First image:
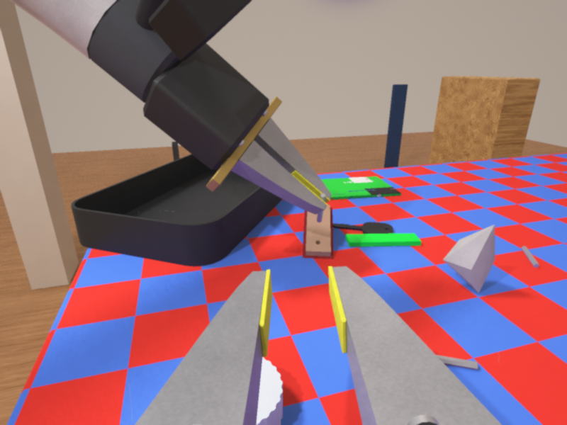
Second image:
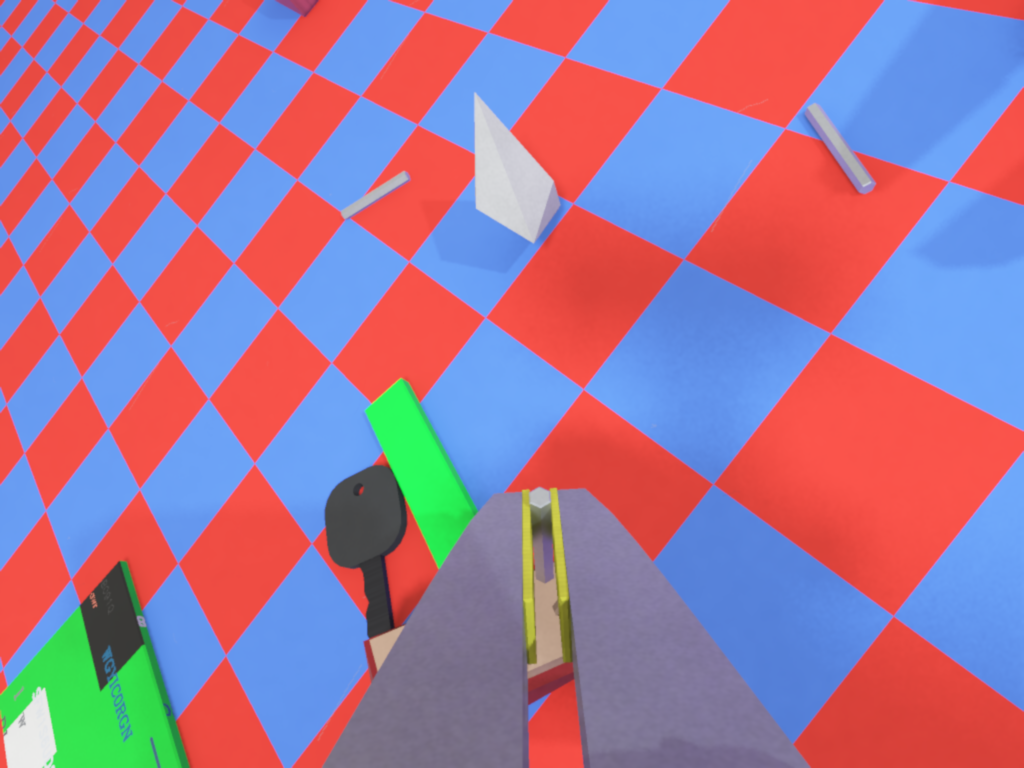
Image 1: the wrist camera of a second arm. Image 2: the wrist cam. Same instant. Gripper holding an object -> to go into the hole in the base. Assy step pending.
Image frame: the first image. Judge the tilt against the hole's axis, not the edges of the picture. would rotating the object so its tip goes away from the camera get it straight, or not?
no

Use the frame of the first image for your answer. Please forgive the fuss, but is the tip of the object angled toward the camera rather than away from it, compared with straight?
No

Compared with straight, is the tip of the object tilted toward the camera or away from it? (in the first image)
The tip is tilted 4° away from the camera.

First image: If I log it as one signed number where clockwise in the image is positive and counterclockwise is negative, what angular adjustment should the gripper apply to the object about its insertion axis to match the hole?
-19°

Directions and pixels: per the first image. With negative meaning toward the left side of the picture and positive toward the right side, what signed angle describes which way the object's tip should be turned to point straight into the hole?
+3°

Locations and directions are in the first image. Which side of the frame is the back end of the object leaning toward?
Right

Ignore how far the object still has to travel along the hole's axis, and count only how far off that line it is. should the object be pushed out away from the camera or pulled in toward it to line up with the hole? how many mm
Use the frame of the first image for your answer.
pulled in toward the camera, 2.4 mm

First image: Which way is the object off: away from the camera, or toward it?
away

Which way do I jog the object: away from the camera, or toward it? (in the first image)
toward
